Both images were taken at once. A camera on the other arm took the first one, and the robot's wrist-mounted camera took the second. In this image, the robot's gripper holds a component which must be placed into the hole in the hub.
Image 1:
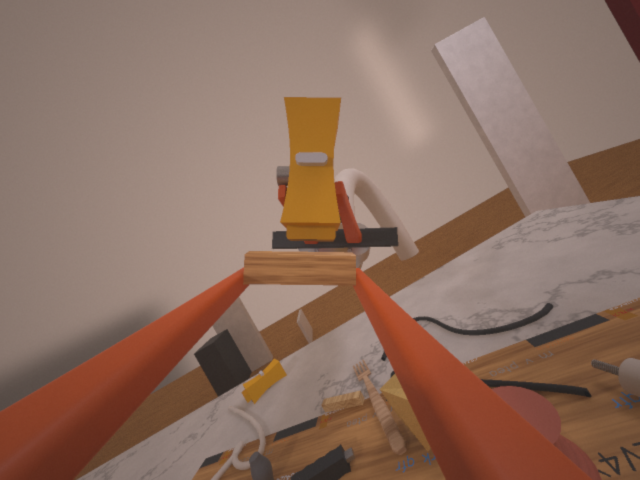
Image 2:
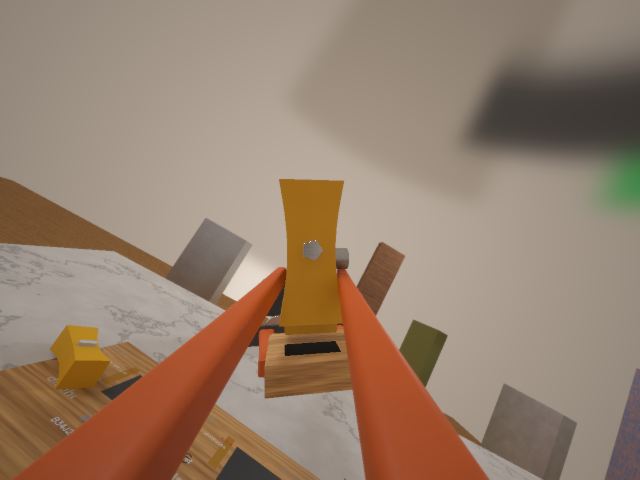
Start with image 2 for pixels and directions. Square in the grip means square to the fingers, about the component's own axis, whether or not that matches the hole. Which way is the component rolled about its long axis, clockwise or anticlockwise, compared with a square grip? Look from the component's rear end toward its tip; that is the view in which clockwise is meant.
anticlockwise
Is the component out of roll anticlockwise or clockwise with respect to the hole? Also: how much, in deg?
clockwise, 2 degrees
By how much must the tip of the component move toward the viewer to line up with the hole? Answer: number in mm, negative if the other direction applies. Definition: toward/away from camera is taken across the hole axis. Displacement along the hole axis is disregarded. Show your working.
Image 2: tip at (310, 329), hole at (311, 348)
Image 1: tip at (311, 240), hole at (310, 253)
Let g be the gap along the axis, d the offset away from image 2's camera, and s the offset to the right in image 2
s ≈ -0.9 mm
In image 2 it looks 8.9 mm out along the axis: 0.92 g + 0.4 d = 8.9
In image 1 it looks 7.6 mm out along the axis: 1.0 g + 0.04 d - 0.01 s = 7.6
Solving: g = 7.4 mm, d = 5.3 mm
Answer: 5.3
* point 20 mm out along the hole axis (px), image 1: (311, 219)
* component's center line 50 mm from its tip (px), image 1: (312, 155)
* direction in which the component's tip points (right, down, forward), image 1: [-0.01, 1.00, -0.10]
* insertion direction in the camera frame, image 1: [-0.01, 1.00, -0.10]
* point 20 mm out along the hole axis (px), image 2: (311, 308)
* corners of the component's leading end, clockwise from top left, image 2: (286, 326), (331, 324), (335, 332), (285, 335)
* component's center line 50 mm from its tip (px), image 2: (309, 234)
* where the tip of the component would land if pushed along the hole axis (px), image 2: (310, 343)
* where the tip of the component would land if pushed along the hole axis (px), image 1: (311, 253)
